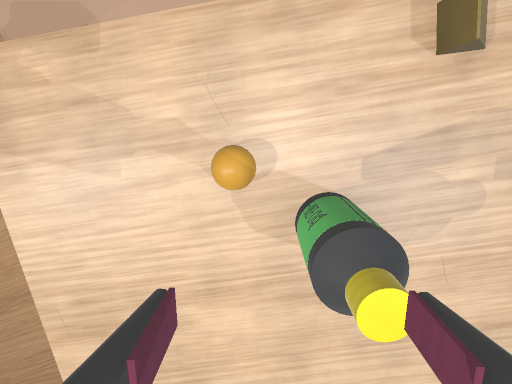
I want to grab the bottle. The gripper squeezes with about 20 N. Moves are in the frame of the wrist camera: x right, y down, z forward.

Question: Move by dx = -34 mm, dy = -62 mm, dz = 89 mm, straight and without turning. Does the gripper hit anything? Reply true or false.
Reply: false

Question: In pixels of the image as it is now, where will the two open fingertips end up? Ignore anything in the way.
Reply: (163, 165) and (289, 165)

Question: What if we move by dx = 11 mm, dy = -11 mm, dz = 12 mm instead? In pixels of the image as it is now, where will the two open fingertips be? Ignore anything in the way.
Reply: (210, 268) and (417, 270)

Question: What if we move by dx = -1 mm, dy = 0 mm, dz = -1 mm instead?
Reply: (174, 307) and (404, 310)

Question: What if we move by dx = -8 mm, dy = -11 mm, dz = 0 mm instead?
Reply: (157, 276) and (385, 279)

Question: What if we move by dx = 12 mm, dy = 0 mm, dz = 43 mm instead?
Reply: (221, 274) and (386, 276)
